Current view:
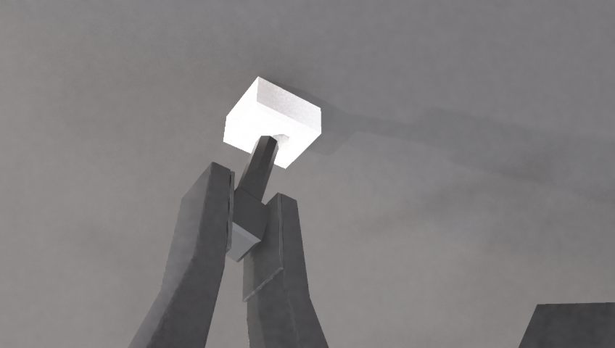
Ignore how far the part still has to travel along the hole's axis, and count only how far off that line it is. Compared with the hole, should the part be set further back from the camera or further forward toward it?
Further back
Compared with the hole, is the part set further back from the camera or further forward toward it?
Further forward
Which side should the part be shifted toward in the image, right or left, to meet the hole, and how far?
Right, 4.3 mm
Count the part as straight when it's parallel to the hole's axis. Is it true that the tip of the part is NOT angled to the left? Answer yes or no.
yes
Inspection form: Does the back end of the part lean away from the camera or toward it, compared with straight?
The back end leans 13.9° toward the camera.
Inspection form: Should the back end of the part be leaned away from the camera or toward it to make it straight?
The back end should be leaned 13.9° away from the camera.
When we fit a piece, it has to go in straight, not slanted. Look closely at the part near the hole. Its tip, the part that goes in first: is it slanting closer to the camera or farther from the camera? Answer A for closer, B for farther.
B
